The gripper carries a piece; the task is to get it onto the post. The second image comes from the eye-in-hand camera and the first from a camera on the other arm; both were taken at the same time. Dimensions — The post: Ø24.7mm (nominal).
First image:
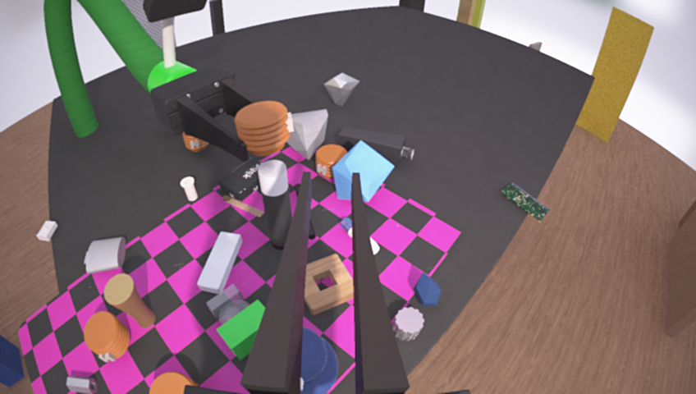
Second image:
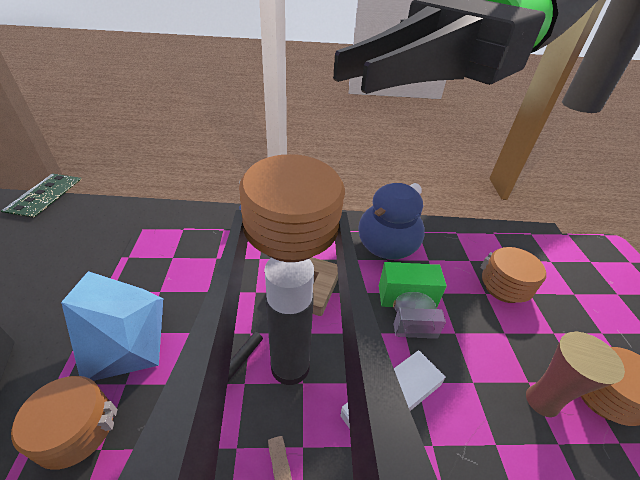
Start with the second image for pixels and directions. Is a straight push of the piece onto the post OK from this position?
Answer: No. Swing the piece's upper end 4 deg away from the camera, pivoting on its lower end. Move the piece 0.7 mm left and 2.2 mm away from the camera. Then push it straight on.

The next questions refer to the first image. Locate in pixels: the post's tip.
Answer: (271, 168)

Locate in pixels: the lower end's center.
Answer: (266, 145)

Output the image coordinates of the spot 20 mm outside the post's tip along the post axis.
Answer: (269, 149)

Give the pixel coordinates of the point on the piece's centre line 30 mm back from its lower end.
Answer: (260, 113)

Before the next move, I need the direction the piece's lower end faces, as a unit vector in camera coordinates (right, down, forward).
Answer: [0.02, 0.74, 0.68]

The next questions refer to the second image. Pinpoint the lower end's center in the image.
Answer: (290, 237)

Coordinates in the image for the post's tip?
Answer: (289, 268)

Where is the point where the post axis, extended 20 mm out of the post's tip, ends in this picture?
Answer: (289, 239)

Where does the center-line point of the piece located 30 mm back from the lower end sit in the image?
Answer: (292, 184)

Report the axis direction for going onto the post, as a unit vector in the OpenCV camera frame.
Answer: [-0.04, 0.74, 0.67]

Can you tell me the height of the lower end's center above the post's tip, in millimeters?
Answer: 23.2 mm

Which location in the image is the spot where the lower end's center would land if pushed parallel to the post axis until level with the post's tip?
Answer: (290, 272)

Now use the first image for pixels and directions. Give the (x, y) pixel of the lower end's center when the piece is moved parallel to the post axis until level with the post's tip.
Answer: (269, 168)
